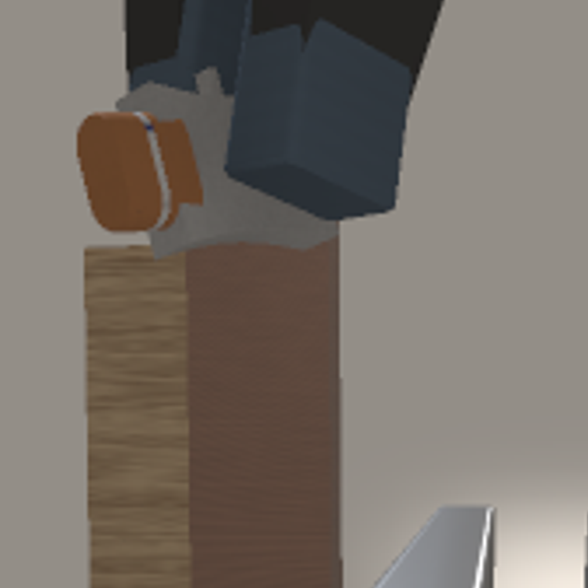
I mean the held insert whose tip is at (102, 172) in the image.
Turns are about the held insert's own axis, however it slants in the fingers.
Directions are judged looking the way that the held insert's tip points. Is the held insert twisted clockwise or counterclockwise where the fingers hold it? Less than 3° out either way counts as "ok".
Clockwise

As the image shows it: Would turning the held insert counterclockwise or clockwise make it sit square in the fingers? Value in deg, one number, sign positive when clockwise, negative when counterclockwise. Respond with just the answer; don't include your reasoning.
+11

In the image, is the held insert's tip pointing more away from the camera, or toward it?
Toward

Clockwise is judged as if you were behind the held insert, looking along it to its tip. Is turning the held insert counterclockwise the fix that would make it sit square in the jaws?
Yes
